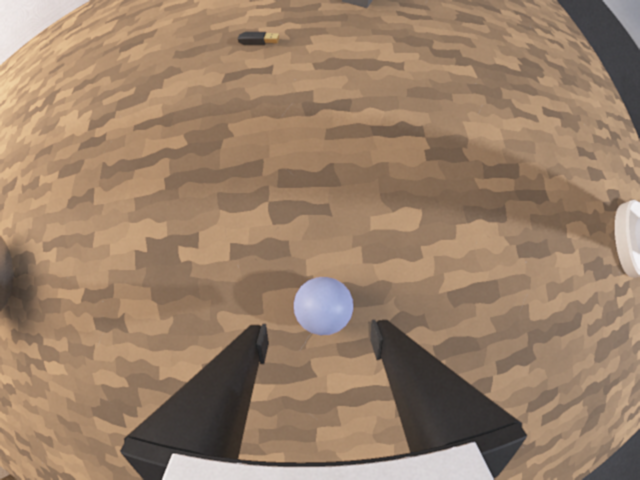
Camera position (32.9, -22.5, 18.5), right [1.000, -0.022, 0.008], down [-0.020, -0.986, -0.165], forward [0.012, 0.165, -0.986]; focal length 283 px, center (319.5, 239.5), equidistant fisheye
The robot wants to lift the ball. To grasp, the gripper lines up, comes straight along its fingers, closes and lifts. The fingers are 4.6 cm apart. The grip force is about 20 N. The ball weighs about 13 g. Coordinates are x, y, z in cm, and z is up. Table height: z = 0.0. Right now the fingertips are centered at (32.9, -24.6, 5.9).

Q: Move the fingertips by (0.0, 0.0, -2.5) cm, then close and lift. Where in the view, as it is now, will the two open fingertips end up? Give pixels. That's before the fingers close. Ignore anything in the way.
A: (275, 327) and (361, 323)

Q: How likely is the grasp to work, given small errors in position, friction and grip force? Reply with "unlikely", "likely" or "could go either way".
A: unlikely
